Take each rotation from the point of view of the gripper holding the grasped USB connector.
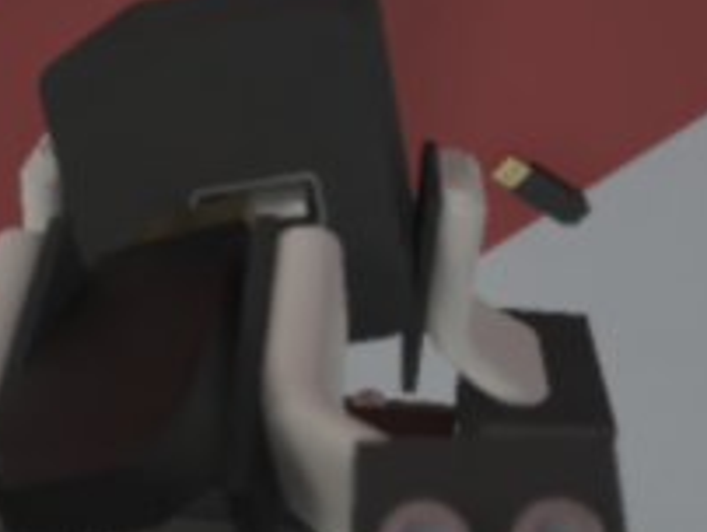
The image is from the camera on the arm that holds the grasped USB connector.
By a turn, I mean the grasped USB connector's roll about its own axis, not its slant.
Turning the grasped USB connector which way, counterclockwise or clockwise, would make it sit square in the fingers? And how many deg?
Clockwise, 13°
